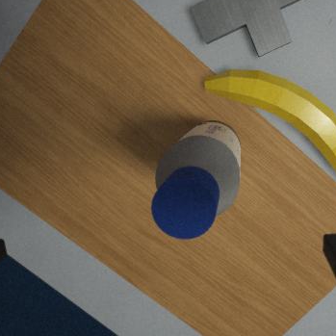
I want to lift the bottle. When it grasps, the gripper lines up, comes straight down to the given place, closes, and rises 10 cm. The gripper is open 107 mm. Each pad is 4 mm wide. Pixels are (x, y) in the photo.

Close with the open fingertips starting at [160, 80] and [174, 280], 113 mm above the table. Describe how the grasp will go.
It slips out as the fingers close.
